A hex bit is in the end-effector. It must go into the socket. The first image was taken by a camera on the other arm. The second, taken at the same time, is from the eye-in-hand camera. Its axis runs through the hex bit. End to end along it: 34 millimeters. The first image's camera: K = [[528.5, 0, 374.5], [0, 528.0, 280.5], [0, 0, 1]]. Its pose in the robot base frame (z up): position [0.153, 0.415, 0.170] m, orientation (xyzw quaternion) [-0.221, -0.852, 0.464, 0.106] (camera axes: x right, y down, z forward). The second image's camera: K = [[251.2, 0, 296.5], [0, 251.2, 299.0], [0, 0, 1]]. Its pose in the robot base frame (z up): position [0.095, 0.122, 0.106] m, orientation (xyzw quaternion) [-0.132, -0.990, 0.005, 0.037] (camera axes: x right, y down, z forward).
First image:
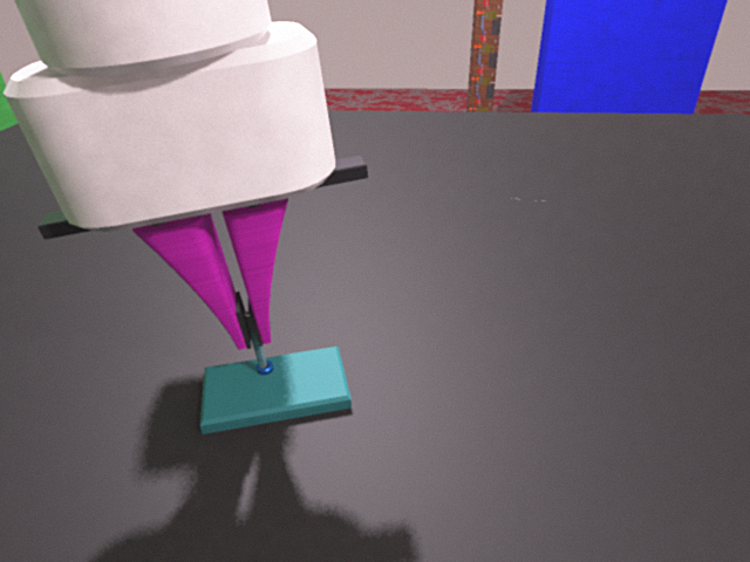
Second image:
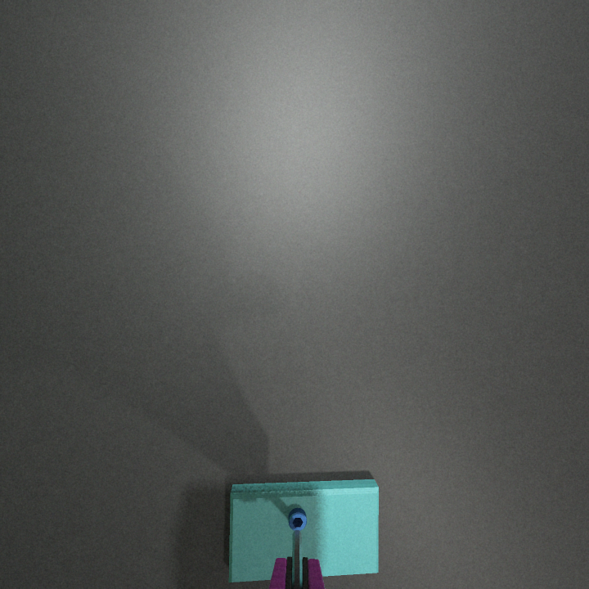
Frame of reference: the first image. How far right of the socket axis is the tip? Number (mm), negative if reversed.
-0.6
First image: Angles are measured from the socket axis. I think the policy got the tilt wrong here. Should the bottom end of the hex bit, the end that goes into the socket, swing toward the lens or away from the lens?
toward
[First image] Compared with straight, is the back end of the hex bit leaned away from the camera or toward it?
Toward the camera
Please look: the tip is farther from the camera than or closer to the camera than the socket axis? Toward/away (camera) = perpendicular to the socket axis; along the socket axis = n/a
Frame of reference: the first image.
closer
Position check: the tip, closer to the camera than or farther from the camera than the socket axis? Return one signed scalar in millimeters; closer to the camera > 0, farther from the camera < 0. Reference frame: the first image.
2.7
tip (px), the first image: [263, 365]
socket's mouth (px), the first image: [264, 365]
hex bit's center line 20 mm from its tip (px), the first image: [254, 335]
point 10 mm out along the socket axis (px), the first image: [261, 349]
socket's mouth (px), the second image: [297, 522]
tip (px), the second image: [297, 533]
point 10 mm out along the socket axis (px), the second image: [299, 544]
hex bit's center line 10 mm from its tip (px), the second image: [297, 558]
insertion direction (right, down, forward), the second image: [-0.07, 0.02, 1.00]
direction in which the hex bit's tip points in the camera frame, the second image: [0.00, -0.03, 1.00]
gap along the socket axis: 2.0 mm
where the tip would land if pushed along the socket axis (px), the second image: [296, 528]
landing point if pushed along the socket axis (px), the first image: [263, 369]
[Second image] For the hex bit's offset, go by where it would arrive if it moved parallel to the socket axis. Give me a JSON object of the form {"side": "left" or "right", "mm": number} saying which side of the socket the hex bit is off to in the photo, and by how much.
{"side": "left", "mm": 0.7}
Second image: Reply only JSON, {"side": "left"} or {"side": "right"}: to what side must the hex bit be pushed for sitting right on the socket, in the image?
{"side": "right"}
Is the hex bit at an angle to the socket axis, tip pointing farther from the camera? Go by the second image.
no
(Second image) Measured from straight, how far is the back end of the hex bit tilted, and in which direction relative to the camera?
2.8°, away from the camera
